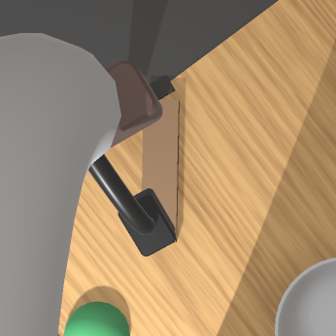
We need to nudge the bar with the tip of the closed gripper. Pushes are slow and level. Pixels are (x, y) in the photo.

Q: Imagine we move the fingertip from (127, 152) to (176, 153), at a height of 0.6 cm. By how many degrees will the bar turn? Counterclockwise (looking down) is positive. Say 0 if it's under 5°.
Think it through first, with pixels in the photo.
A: In the photo, it goes mostly right.
The center of mass is at (160, 170).
The push's line passes above the center of mass.
Pushing right, above the center of mass, turns it clockwise.
Answer: -30
